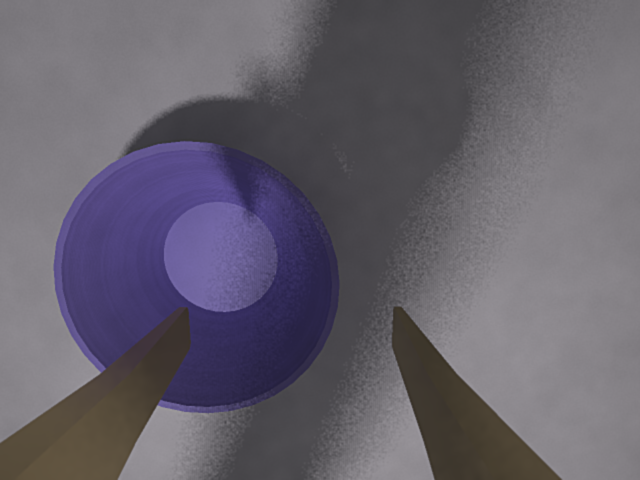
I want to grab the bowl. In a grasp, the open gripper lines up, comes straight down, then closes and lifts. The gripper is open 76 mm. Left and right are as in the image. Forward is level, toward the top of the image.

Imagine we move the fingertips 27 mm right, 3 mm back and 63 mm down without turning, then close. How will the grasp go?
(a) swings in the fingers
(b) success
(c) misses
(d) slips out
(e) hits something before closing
a
